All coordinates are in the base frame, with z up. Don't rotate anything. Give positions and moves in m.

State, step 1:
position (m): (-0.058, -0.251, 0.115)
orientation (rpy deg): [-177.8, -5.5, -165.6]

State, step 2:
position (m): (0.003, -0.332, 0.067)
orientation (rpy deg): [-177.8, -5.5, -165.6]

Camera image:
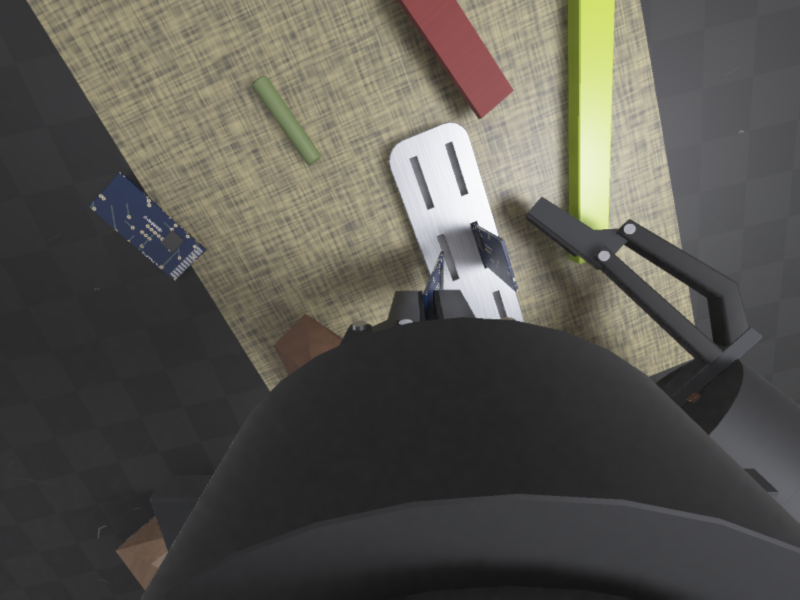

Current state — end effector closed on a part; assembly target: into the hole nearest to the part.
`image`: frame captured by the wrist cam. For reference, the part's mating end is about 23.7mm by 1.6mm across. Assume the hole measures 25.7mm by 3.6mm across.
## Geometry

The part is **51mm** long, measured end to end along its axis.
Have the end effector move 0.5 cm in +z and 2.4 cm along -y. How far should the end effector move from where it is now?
(0.000, -0.024, 0.005)
